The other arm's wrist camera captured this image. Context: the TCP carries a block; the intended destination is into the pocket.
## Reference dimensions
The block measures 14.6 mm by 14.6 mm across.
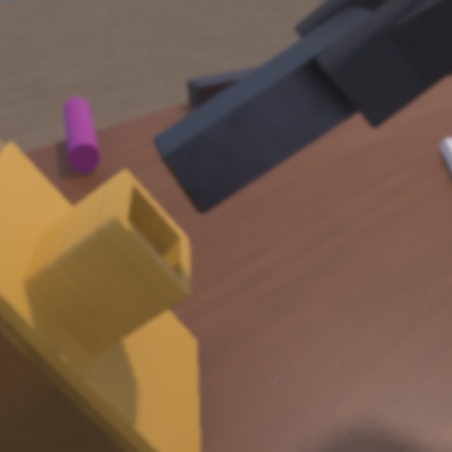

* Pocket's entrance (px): [155, 228]
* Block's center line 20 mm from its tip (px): [256, 122]
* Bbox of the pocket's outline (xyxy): [127, 183, 180, 278]
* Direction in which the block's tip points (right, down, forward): [-0.83, 0.56, 0.04]
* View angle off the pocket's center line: 71 degrees
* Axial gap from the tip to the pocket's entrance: 11 mm
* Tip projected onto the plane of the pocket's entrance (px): [134, 205]

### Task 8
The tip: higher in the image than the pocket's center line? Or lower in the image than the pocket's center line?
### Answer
Higher

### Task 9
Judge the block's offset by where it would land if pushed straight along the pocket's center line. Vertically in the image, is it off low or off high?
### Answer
High

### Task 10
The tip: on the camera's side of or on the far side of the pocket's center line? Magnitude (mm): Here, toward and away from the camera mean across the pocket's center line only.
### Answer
2 mm to the camera's side

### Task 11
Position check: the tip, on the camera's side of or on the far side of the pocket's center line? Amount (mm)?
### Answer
2 mm to the camera's side

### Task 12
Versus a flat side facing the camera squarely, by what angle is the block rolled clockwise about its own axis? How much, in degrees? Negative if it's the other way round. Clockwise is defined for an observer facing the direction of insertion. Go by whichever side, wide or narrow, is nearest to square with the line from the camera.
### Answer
-20

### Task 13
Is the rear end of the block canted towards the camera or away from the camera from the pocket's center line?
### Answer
Away
